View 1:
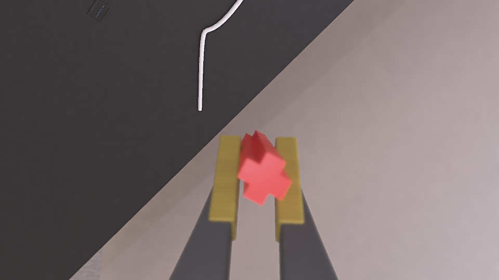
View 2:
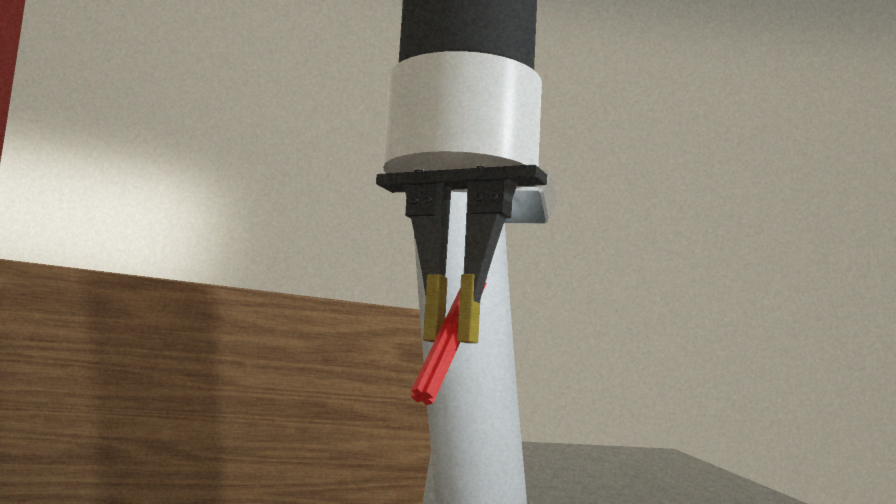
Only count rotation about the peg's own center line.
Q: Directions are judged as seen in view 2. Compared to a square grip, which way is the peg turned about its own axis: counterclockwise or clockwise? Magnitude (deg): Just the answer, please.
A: counterclockwise, 26°
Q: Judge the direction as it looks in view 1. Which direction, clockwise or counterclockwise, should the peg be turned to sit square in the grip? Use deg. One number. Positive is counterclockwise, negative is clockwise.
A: 26
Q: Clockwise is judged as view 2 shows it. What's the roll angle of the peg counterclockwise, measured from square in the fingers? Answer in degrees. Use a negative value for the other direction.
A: 26
